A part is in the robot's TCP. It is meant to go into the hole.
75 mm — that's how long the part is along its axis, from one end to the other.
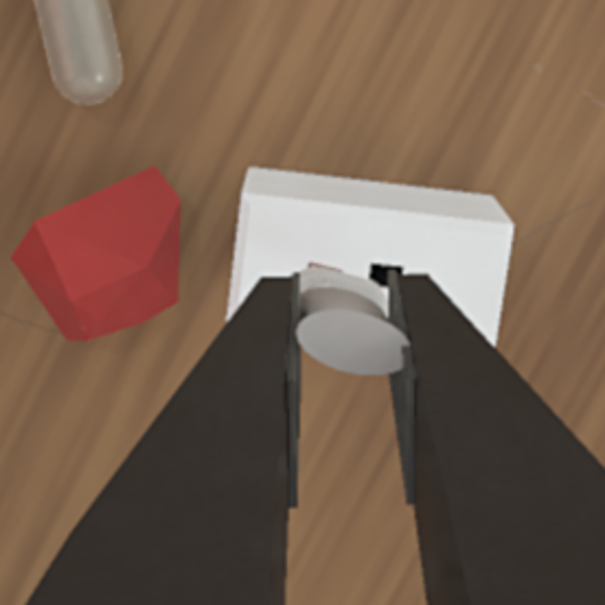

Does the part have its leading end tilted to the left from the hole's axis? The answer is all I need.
Yes

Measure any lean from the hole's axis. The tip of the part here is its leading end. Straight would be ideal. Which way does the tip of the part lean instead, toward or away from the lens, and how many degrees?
Away from the lens, 11°

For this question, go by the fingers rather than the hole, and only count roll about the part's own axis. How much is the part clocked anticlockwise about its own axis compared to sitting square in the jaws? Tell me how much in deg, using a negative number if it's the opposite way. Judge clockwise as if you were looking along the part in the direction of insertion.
-15

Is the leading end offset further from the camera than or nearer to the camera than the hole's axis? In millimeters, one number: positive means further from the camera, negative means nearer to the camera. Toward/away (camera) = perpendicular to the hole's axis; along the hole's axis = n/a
-3.5

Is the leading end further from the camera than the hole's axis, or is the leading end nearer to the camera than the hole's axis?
Nearer
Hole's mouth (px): (385, 276)
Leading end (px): (322, 276)
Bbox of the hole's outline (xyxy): [367, 262, 404, 289]
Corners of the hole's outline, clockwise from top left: (370, 262), (404, 266), (401, 289), (367, 285)
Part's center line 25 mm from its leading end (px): (329, 292)
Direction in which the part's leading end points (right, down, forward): [-0.10, 0.04, 0.99]
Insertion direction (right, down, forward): [-0.07, -0.16, 0.98]
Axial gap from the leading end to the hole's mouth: 6.2 mm
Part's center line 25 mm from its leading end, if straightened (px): (324, 325)
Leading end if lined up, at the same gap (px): (388, 286)
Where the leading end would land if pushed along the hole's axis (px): (321, 266)
